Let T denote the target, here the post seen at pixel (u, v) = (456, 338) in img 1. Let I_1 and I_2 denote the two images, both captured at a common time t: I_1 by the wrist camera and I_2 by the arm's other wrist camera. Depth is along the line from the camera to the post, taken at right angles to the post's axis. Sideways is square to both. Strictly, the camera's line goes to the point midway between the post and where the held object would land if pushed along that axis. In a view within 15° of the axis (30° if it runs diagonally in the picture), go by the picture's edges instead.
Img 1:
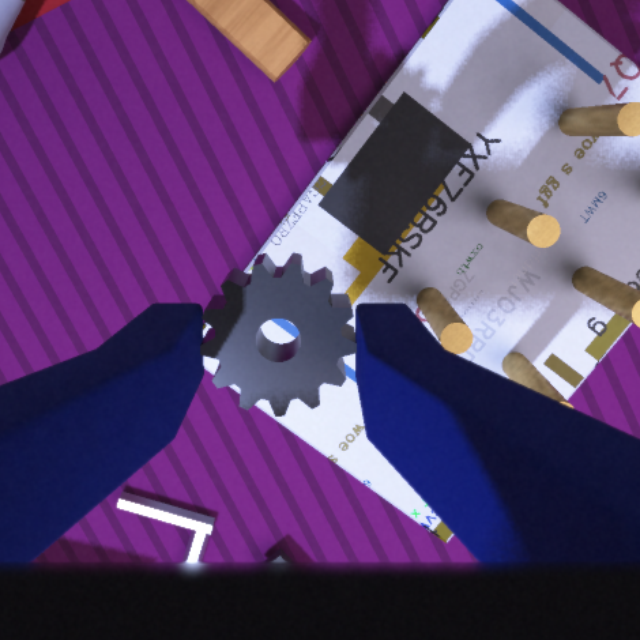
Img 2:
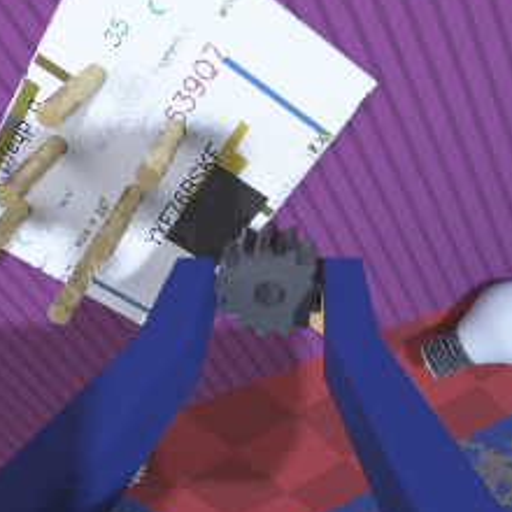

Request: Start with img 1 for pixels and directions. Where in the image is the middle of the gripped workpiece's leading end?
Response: [281, 323]
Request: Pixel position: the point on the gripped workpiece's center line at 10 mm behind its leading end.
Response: [278, 336]
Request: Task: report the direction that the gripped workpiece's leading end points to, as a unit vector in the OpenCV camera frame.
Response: [0.00, -0.17, 0.99]
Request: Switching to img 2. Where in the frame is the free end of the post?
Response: [147, 178]
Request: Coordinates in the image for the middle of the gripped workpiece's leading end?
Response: [273, 267]
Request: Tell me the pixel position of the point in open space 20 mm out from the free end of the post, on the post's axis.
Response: [129, 208]
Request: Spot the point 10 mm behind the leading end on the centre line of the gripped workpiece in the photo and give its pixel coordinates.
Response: [270, 288]
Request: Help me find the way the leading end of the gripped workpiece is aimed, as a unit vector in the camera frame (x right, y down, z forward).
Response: [0.00, -0.55, 0.83]
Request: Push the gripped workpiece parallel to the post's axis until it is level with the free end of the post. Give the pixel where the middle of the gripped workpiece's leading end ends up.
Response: [280, 212]
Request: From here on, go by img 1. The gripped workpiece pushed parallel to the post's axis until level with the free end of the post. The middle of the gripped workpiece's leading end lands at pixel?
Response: [286, 290]
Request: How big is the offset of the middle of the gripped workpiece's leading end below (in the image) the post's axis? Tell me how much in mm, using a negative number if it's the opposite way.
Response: -10.8
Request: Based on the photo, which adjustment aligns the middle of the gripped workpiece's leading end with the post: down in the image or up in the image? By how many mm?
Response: Down, 10.8 mm
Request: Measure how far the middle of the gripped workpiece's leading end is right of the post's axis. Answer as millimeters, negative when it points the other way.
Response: -37.9
